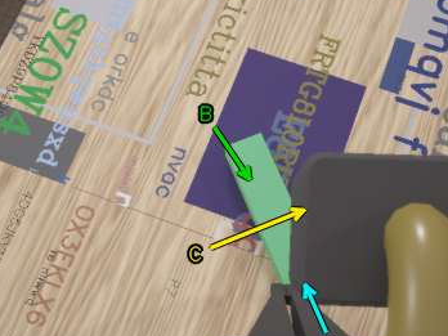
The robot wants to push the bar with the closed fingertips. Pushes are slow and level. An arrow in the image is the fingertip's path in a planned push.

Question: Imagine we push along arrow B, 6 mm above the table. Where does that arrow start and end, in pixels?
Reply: From [215, 128] to [249, 178]

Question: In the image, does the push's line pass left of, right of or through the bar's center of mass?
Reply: Through it

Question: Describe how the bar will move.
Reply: It slides along with almost no turn.
